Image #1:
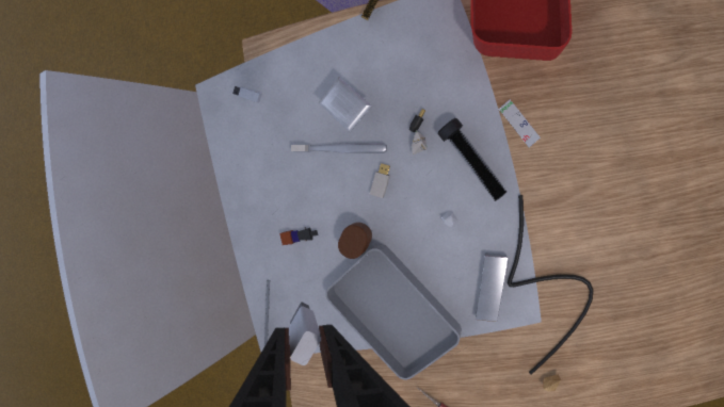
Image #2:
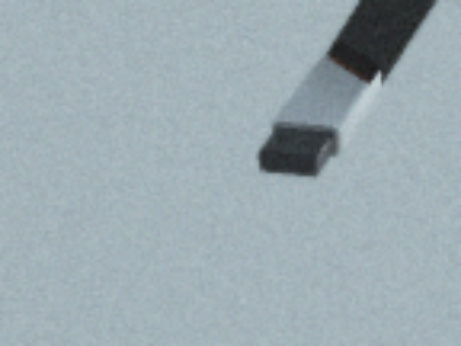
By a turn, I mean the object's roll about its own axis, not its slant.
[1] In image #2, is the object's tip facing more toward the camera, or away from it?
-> Toward

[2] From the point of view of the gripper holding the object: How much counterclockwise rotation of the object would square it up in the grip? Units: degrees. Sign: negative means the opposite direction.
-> +30.4

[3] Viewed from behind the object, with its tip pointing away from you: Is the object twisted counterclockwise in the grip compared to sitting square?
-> No

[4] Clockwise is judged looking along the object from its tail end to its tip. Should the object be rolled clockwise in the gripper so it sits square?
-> No

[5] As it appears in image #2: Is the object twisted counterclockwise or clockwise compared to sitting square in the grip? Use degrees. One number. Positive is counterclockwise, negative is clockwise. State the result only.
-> +30.4
